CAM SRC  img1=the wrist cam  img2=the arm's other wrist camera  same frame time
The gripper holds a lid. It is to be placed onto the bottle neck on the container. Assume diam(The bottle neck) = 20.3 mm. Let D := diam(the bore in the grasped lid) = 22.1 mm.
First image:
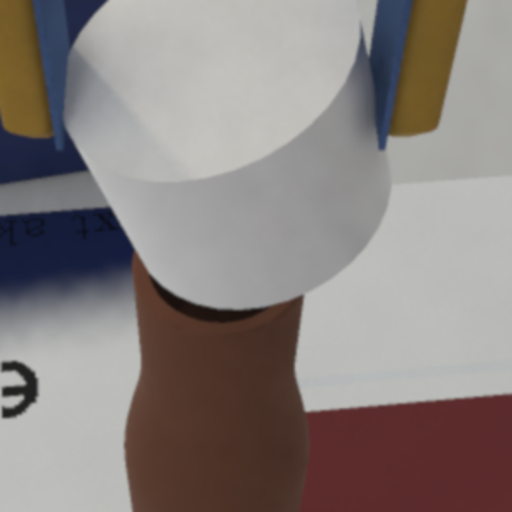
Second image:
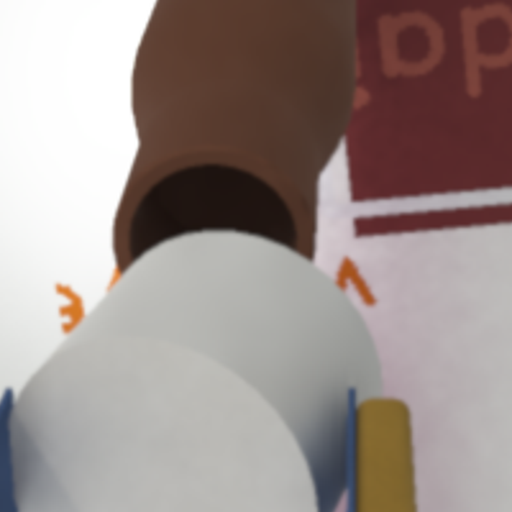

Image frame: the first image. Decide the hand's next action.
Swing the lid's tail end 16° to the right, pivoting on its leading end. Shift the lid 0.39 cm to the left and 0.42 cm away from the viewer. Then guide it straight on.
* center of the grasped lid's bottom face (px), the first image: (259, 197)
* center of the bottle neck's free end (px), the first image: (219, 262)
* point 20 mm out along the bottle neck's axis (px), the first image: (222, 136)
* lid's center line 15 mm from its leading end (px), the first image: (217, 89)
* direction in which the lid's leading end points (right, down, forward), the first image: [0.28, 0.43, 0.86]
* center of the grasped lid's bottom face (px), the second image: (241, 365)
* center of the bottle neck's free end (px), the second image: (213, 242)
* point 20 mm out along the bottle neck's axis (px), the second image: (194, 343)
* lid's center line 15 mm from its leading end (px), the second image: (176, 459)
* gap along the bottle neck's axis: 1.61 cm
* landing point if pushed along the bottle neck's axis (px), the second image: (251, 282)
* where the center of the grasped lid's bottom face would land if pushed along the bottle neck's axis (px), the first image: (252, 293)

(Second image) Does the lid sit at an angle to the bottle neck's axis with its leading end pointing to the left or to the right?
right
